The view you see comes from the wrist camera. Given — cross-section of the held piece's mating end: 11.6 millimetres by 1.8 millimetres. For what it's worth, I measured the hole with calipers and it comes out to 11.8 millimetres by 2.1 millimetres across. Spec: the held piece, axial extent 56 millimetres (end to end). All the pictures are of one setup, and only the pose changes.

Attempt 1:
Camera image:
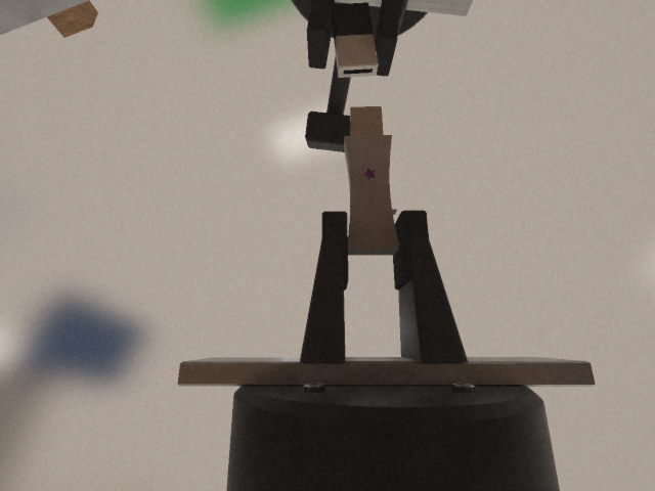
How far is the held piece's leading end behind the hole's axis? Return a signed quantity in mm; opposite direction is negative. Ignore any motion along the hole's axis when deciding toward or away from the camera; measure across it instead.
-5.6

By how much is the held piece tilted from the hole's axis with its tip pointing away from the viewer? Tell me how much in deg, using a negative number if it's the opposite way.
+1
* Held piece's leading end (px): (365, 108)
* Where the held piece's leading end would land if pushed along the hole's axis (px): (359, 60)
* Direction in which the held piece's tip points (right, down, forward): [0.00, -0.96, 0.29]

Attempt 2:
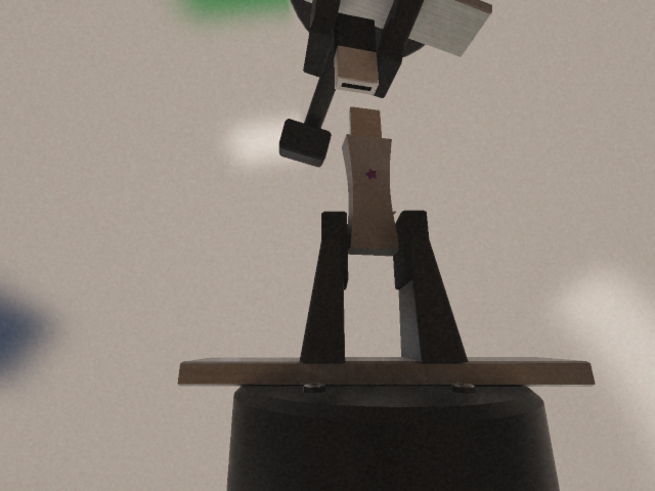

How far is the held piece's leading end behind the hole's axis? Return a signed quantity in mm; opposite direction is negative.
+0.6

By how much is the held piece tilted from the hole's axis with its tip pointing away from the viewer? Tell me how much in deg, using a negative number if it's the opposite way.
0
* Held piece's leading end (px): (364, 110)
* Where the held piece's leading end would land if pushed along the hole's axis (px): (363, 87)
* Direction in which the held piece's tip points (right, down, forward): [-0.01, -0.95, 0.31]
